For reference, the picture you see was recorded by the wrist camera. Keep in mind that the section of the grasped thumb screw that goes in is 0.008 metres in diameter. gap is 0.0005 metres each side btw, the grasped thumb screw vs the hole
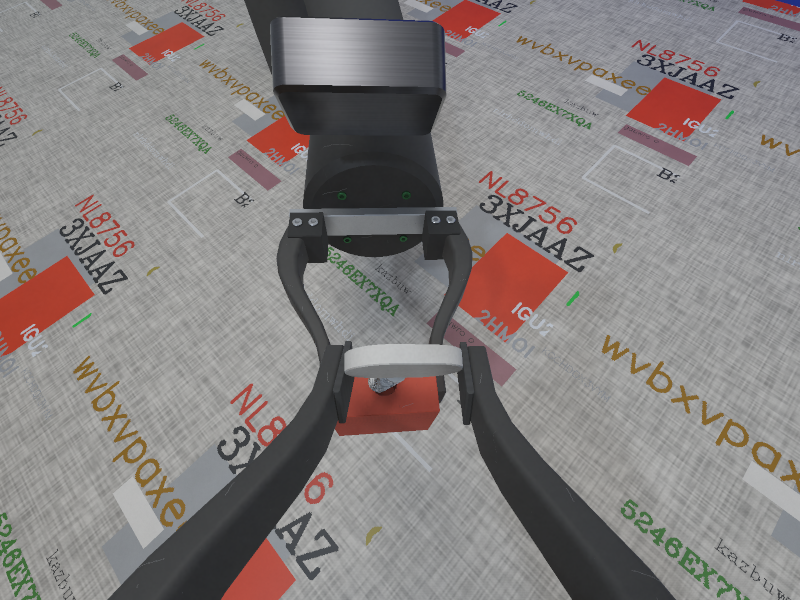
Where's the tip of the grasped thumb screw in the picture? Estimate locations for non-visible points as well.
[378, 381]

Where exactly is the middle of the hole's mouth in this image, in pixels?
[384, 382]

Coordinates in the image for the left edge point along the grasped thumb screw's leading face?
[367, 381]

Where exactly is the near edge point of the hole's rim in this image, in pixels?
[384, 395]

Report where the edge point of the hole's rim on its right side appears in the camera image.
[397, 382]

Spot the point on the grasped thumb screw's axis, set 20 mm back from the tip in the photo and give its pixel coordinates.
[391, 371]

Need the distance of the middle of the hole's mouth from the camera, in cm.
13.3 cm

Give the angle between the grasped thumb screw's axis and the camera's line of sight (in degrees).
14°

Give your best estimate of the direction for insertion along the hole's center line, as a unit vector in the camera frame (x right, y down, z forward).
[-0.06, 0.48, 0.88]

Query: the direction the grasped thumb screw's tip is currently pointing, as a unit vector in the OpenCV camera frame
[-0.27, 0.33, 0.90]

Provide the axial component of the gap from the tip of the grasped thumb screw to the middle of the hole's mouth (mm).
1 mm

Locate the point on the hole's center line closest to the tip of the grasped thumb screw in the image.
[384, 381]

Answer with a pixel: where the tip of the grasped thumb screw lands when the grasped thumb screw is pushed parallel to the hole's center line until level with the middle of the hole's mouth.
[378, 382]

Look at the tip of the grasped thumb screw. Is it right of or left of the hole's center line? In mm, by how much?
left, 2 mm

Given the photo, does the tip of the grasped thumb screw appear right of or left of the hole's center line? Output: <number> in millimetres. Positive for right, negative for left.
-2

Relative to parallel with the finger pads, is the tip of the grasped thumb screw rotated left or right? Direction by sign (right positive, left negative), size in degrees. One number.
-17

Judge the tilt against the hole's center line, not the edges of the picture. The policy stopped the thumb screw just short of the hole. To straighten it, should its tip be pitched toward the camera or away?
Its tip should be pitched toward the camera.

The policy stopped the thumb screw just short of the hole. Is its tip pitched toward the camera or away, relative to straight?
Its tip is pitched away from the camera.

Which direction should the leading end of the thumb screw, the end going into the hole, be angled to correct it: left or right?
right

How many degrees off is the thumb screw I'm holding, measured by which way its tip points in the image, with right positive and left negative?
-12°

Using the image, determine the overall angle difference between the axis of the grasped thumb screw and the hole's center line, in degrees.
14°
